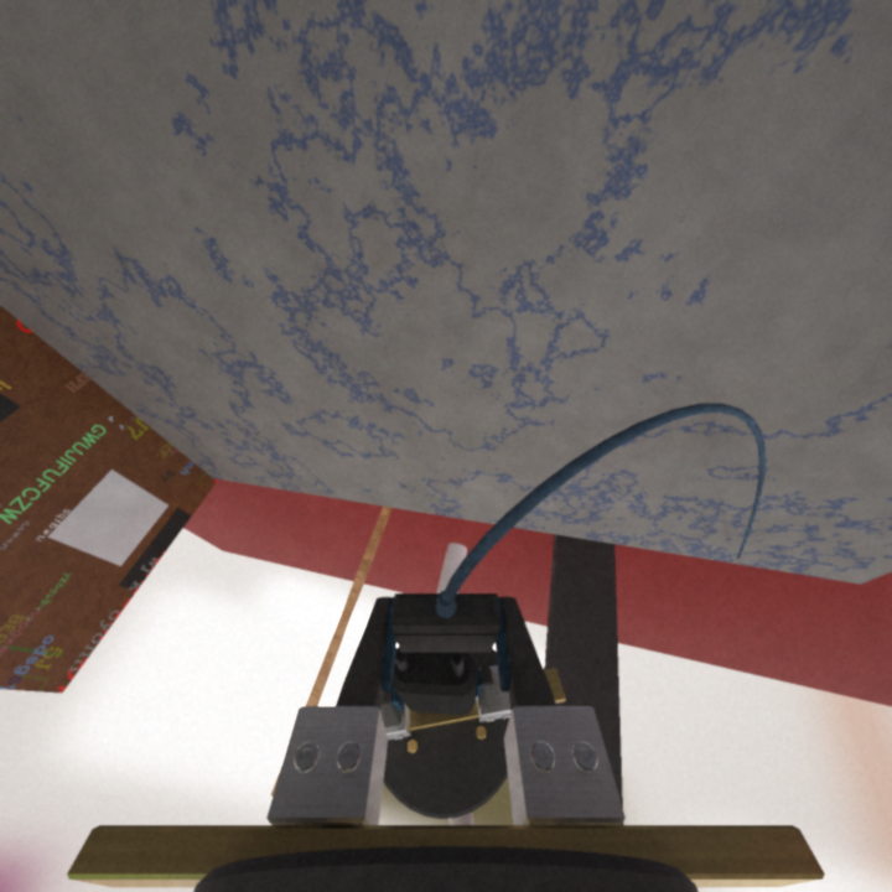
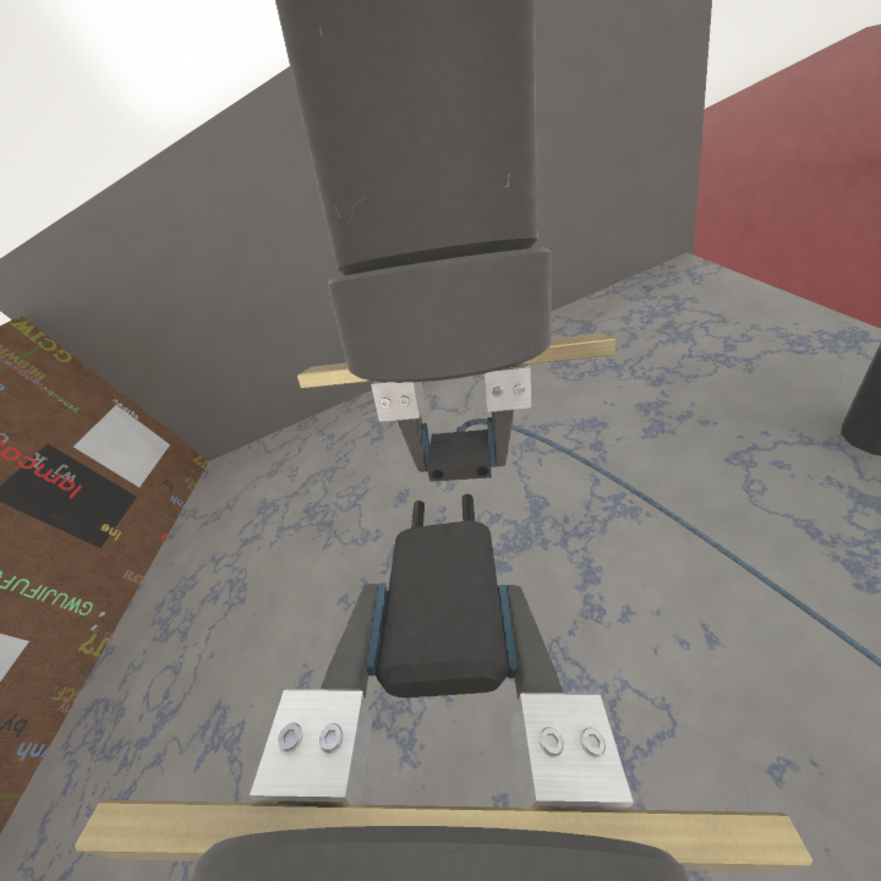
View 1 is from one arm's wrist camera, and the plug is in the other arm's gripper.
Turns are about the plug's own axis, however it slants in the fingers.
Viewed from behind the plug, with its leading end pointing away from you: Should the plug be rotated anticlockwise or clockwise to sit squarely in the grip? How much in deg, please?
clockwise, 12°
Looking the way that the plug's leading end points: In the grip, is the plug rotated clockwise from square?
no
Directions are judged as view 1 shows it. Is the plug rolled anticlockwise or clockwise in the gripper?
clockwise
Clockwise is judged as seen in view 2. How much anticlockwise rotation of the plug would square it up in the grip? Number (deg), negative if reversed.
-12
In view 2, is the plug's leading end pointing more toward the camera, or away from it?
away
